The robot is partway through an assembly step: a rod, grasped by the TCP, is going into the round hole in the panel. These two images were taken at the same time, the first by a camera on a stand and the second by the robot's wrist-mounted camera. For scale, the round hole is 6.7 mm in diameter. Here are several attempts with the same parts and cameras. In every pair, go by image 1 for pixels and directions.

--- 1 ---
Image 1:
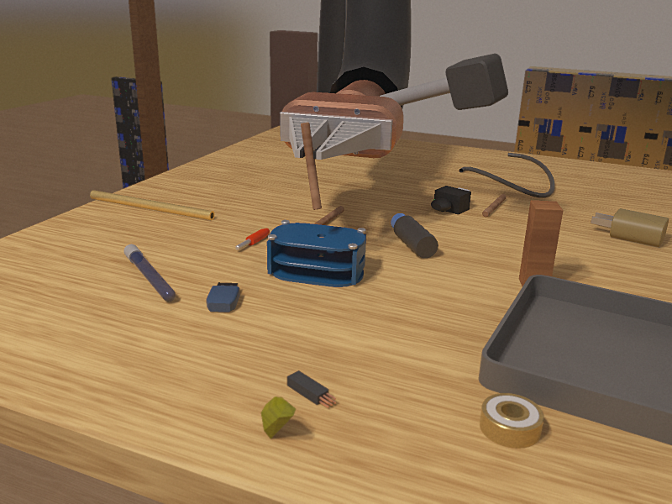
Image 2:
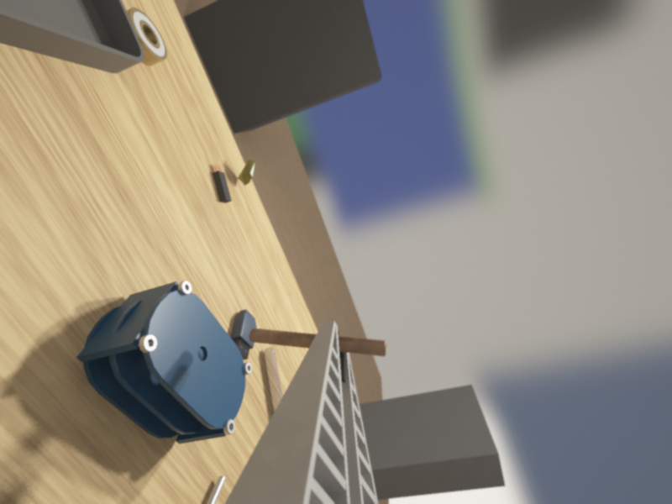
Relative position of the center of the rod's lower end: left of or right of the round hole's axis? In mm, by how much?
Left, 3.2 mm
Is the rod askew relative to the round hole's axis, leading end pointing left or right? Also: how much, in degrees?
Right, 9 degrees
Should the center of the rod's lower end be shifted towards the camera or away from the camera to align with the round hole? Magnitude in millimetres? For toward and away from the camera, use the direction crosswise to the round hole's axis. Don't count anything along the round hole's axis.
Away, 5.7 mm
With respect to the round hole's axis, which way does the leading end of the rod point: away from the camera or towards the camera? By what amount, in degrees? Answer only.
Towards, 14 degrees
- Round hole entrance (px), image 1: (321, 235)
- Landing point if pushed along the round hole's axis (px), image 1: (316, 238)
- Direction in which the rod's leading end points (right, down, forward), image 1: [0.14, 0.98, 0.15]

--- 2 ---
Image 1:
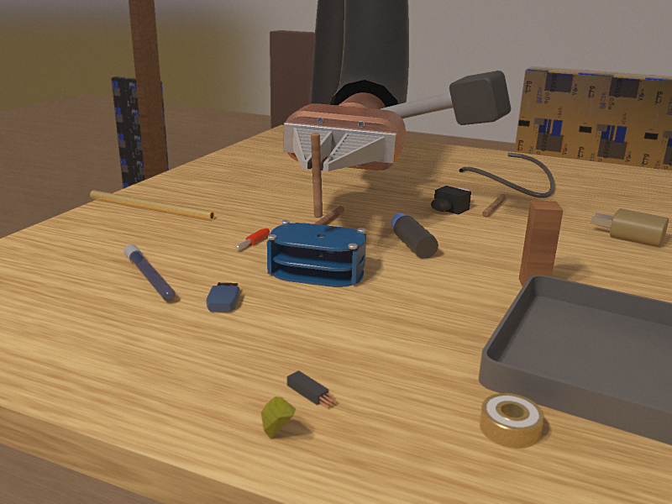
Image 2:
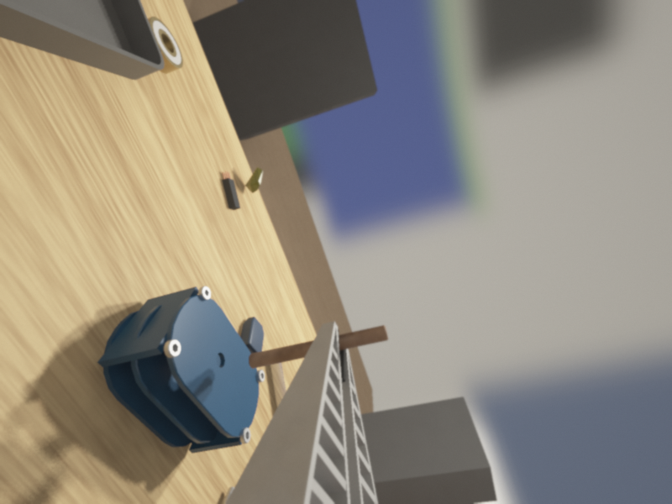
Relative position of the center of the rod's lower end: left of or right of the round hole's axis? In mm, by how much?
Left, 2.4 mm
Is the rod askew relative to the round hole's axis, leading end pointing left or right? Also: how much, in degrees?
Right, 3 degrees
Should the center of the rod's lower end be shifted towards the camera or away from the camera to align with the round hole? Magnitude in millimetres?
Towards, 2.4 mm
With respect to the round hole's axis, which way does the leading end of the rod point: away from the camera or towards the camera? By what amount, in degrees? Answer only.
Away, 1 degree
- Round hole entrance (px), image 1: (321, 235)
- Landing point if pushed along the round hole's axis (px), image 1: (318, 234)
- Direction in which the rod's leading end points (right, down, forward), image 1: [0.02, 0.91, 0.42]

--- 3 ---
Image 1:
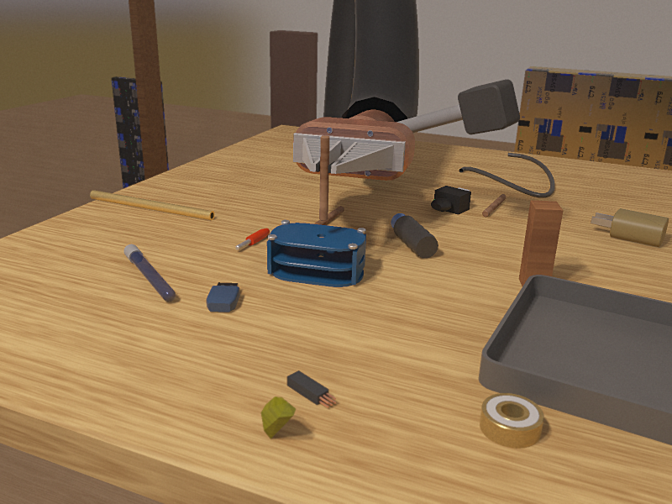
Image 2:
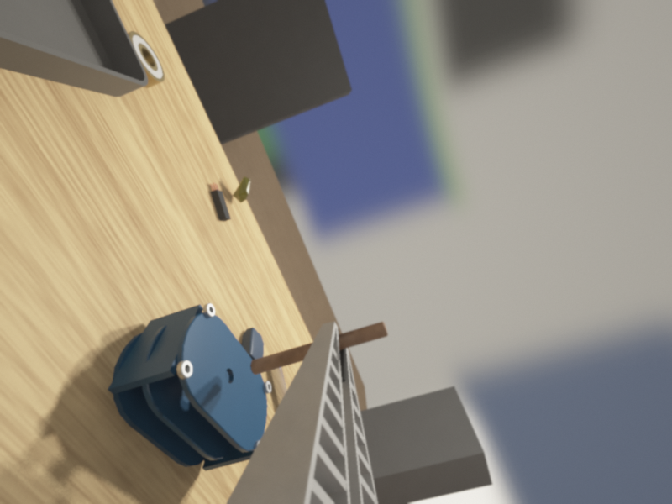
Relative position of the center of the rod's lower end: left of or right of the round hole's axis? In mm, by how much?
Right, 1.4 mm
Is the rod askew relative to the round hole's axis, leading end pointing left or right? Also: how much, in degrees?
0 degrees
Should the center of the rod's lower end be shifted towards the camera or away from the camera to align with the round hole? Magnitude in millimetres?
Towards, 0.3 mm
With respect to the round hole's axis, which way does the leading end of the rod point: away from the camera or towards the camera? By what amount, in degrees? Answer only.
0 degrees
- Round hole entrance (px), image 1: (321, 235)
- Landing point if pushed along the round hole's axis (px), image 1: (323, 235)
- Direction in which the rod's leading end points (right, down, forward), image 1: [-0.03, 0.92, 0.39]

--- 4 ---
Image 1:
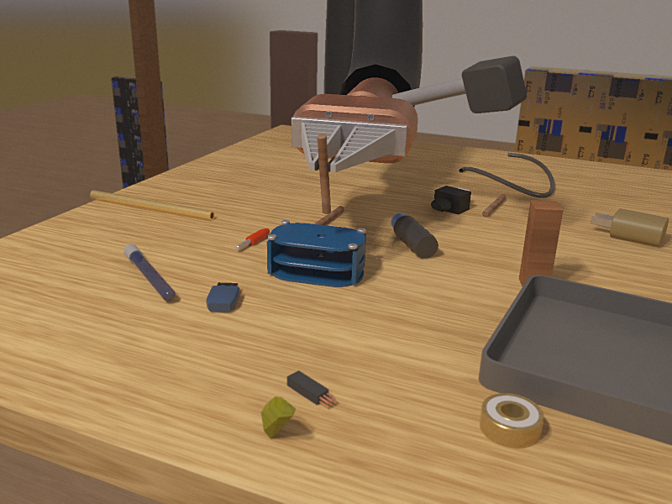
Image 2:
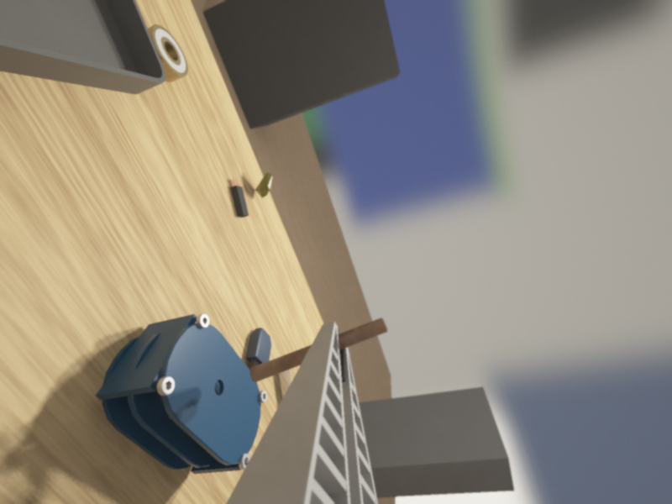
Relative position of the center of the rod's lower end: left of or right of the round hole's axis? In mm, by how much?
Right, 3.6 mm
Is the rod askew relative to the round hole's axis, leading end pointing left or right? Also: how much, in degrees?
Right, 4 degrees
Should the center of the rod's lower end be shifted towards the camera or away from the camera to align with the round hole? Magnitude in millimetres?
Away, 1.5 mm
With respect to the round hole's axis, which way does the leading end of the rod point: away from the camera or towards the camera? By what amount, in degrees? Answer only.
Away, 14 degrees
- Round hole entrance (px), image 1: (321, 235)
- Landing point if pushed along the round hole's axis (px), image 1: (326, 236)
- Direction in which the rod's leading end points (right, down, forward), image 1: [0.05, 0.79, 0.61]

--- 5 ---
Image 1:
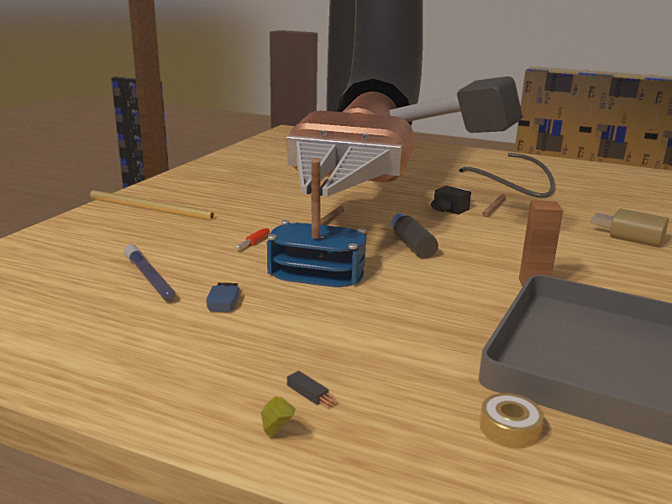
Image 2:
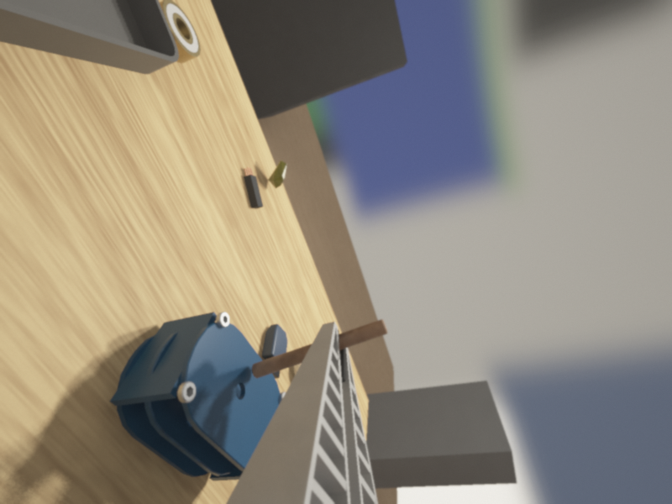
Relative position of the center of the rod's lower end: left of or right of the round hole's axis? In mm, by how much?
Left, 3.9 mm
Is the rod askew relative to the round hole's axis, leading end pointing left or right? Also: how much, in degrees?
Right, 1 degree
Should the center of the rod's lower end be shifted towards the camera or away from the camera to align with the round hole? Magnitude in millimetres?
Away, 9.3 mm
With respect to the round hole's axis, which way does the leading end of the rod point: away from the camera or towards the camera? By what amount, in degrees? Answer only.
Away, 11 degrees
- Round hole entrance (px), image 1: (321, 235)
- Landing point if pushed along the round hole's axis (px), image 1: (316, 240)
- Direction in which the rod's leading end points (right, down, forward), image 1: [-0.01, 0.83, 0.56]

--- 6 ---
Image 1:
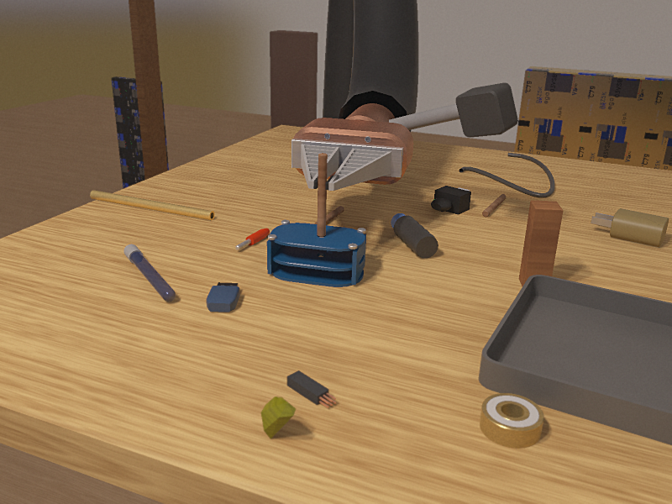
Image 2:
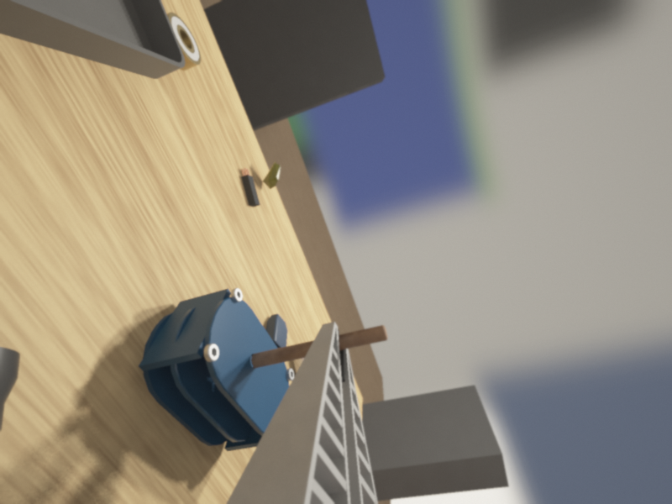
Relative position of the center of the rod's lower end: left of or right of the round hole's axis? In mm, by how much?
0.0 mm
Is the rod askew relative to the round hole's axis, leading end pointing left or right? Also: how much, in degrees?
0 degrees
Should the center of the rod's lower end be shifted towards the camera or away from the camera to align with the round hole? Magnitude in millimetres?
0.0 mm
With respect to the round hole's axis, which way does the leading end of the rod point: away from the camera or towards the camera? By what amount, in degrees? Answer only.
0 degrees
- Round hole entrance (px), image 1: (321, 235)
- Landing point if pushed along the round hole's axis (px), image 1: (321, 235)
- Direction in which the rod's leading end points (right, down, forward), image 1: [-0.03, 0.92, 0.39]
